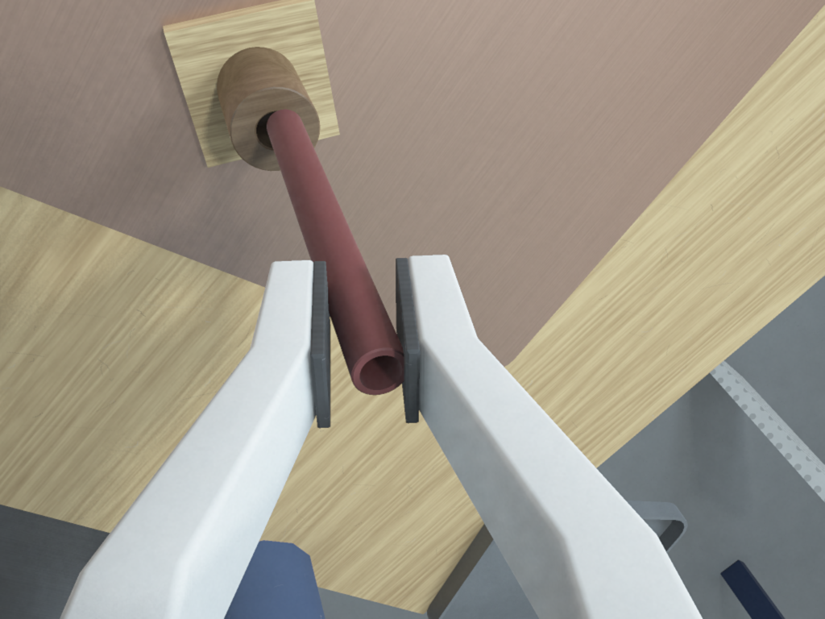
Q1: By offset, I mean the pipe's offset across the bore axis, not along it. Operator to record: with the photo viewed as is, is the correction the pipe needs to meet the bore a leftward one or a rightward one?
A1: Leftward
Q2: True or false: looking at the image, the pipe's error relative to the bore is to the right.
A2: True
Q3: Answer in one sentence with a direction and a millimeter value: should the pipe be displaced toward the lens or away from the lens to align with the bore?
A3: It should be displaced 0.9 mm away from the lens.
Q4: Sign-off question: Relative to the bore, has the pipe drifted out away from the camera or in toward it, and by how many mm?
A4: In toward the camera, 0.9 mm
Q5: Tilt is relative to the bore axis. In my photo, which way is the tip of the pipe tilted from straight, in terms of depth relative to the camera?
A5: Away from the camera
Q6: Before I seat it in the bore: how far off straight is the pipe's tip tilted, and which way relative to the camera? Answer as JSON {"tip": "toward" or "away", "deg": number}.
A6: {"tip": "away", "deg": 4}
